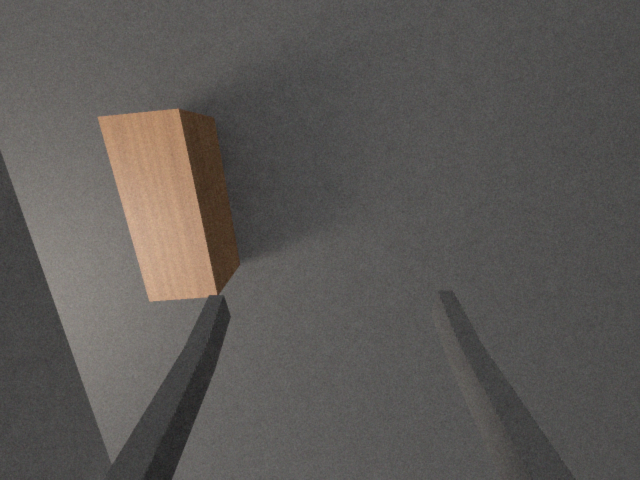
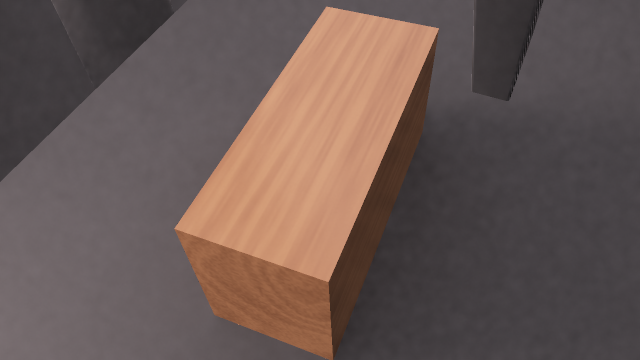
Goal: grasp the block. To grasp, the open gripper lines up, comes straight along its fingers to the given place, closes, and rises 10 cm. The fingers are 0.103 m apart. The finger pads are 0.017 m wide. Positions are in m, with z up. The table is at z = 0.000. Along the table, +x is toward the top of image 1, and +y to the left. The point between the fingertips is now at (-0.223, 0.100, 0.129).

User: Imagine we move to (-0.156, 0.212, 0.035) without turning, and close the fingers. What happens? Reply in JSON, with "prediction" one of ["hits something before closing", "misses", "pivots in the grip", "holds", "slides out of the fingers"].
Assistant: {"prediction": "holds"}
